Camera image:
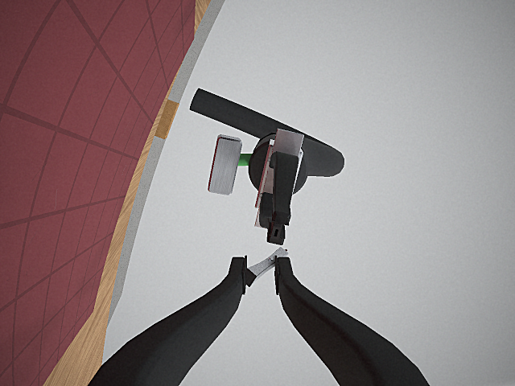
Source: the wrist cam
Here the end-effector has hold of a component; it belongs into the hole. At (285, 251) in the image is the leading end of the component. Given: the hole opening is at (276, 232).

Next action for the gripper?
Swing the component's tail end 26° to the right and 9° further from the camera, pivoting on its tip. Twist it 16° anticlockwise, as seen from its tail end. Shift the component 5 mm to the left and 1 mm nearer to the camera. Then guide it straight in.
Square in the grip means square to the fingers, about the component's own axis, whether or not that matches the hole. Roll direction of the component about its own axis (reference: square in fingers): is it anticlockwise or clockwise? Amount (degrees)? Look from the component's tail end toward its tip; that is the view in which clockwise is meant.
Hard to tell from this view: somewhere between 51° clockwise and 14° clockwise. I'd look again from closer, or from another side.
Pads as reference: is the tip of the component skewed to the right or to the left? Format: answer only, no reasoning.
Right
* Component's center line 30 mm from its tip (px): (252, 274)
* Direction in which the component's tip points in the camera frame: [0.50, -0.13, 0.85]
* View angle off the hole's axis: 24°
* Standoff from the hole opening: 20 mm
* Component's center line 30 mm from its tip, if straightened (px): (287, 288)
